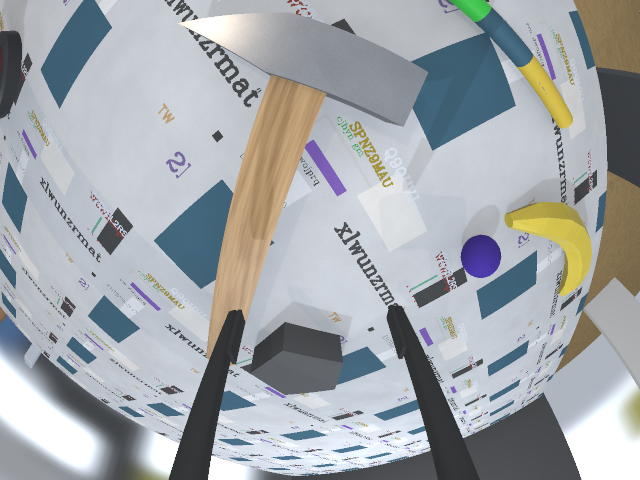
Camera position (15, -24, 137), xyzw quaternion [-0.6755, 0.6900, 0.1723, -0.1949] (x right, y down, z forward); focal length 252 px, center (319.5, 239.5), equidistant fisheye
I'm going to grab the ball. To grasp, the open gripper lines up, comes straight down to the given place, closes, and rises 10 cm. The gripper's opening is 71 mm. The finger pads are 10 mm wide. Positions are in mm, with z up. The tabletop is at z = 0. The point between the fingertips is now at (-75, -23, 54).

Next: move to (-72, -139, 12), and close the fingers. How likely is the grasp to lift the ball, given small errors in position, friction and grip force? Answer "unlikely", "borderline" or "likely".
likely

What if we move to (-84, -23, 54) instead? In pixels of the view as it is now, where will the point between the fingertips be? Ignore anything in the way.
(316, 327)

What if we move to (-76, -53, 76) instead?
(385, 349)
